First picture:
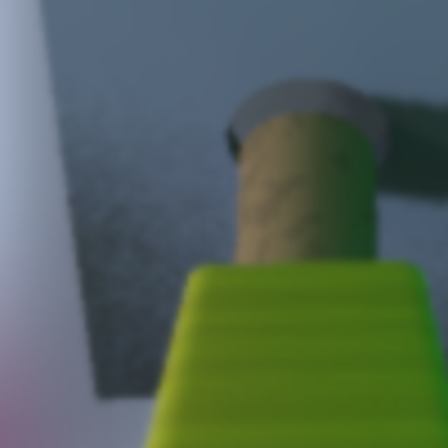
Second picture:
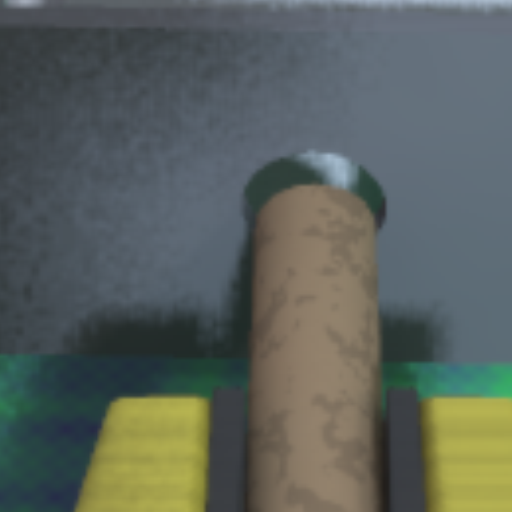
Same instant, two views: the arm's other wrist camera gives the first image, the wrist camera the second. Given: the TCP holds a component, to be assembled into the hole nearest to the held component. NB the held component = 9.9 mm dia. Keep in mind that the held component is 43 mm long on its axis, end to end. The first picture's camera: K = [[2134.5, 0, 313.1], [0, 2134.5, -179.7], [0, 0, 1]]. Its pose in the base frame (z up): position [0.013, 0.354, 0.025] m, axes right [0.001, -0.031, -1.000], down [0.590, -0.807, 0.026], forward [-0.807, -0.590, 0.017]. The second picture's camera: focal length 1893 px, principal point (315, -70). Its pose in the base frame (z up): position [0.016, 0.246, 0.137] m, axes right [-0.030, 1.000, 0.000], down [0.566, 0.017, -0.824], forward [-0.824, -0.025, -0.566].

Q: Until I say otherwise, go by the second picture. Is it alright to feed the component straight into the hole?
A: Yes. It's lined up and straight, so push it straight in.
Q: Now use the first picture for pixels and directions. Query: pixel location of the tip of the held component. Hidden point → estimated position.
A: (307, 149)
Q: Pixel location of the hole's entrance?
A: (308, 137)
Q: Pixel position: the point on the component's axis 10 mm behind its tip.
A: (307, 248)
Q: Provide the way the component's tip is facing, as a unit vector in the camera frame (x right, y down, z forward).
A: [0.00, -0.57, 0.82]
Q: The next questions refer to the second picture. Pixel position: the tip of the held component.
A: (315, 217)
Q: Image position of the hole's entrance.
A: (313, 207)
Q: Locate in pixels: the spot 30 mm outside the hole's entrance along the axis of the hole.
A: (300, 499)
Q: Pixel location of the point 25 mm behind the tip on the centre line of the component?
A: (315, 457)
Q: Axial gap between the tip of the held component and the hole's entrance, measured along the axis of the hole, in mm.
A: 1.3 mm
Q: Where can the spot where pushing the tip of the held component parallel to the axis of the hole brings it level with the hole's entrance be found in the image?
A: (315, 206)
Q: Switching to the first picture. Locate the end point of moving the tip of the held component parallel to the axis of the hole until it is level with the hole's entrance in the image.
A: (307, 136)
